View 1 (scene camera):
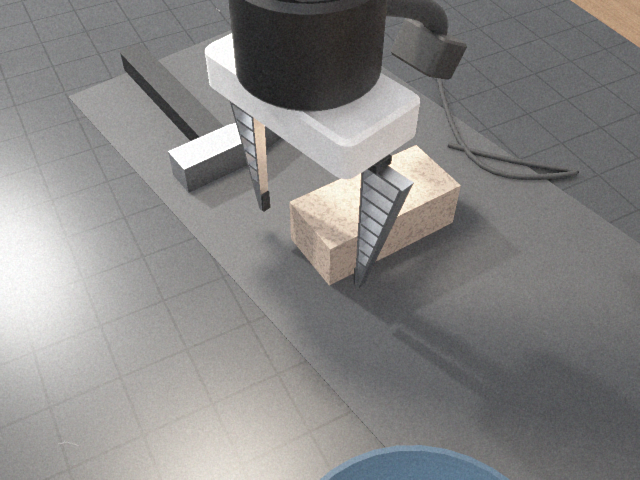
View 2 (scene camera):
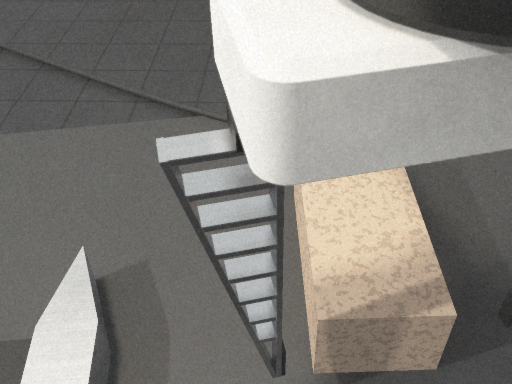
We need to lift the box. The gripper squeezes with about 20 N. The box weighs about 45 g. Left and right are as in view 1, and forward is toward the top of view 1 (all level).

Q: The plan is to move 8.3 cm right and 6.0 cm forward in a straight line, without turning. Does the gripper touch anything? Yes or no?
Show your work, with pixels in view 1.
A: Path of the gripper's tip: [309, 244] to [430, 179]
Height above the table: 2.3 cm to 2.3 cm
Nothing is in the way.
Answer: No
